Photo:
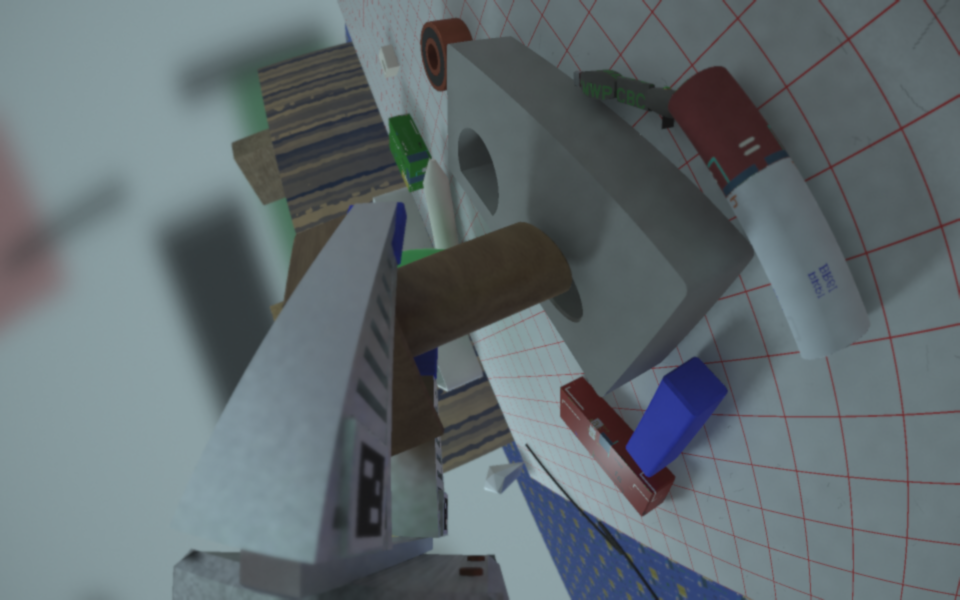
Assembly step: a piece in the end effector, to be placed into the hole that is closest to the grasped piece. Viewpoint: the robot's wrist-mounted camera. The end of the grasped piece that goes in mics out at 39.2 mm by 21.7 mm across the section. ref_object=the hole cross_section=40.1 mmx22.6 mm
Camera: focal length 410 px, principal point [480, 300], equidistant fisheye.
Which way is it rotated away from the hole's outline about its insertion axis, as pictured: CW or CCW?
CCW
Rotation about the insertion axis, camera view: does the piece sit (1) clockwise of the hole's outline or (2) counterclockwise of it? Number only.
2
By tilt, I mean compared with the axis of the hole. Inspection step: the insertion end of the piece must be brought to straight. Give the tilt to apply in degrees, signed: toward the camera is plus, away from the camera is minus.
-4°
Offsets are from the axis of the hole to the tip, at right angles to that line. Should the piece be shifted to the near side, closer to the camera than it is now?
No
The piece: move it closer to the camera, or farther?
Farther
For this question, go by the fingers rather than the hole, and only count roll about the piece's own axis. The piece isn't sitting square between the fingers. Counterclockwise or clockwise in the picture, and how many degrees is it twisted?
Counterclockwise, 30°
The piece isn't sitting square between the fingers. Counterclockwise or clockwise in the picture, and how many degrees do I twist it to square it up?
Clockwise, 30°
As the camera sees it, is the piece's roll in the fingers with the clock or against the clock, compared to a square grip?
against the clock
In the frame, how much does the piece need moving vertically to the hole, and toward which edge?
6.7 mm, toward the bottom edge
